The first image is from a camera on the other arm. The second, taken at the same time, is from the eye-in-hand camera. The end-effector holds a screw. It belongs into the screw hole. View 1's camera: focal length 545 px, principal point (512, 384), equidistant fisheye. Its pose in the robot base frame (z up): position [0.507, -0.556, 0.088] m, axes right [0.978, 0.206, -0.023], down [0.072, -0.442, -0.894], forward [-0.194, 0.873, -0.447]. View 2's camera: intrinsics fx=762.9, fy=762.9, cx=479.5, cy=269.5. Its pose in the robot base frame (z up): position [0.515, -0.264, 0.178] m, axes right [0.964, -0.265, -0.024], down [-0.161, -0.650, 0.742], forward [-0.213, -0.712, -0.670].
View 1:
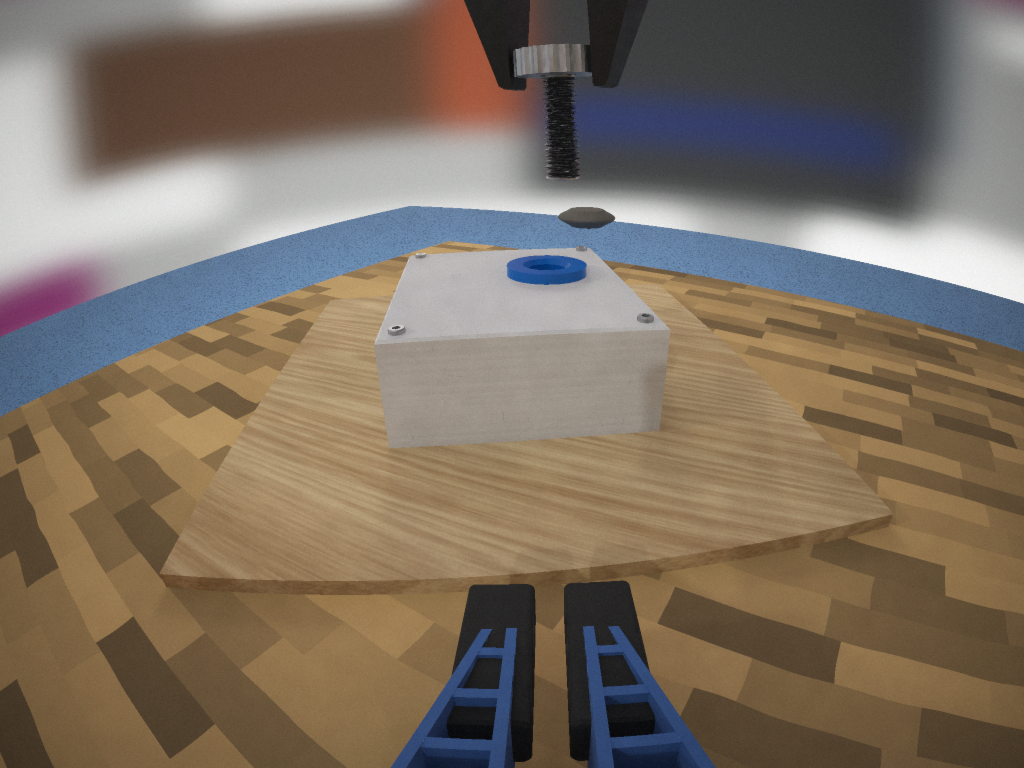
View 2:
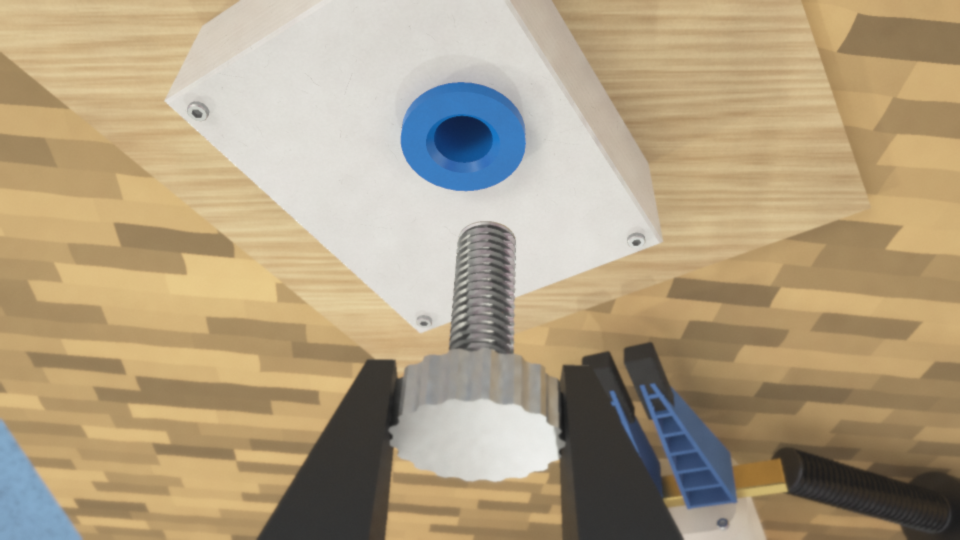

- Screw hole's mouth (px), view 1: (546, 264)
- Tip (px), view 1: (563, 178)
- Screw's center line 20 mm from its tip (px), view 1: (560, 120)
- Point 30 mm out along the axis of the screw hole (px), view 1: (546, 180)
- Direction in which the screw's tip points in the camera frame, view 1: [0.06, 0.88, 0.47]
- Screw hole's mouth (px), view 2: (463, 144)
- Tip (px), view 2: (487, 239)
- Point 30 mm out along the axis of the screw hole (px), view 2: (457, 238)
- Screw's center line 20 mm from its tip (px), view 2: (482, 320)
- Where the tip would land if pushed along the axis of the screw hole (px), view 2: (489, 142)
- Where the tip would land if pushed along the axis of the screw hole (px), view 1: (563, 265)
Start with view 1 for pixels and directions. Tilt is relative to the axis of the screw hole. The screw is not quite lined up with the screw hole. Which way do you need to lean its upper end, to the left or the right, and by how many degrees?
To the right, 2°
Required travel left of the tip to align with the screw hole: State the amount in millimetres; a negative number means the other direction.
5.9
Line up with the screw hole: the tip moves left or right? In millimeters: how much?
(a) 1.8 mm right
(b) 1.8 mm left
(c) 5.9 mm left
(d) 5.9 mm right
c
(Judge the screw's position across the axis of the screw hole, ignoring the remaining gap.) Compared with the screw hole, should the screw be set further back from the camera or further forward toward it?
Further back
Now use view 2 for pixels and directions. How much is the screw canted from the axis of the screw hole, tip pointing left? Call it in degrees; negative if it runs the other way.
-1
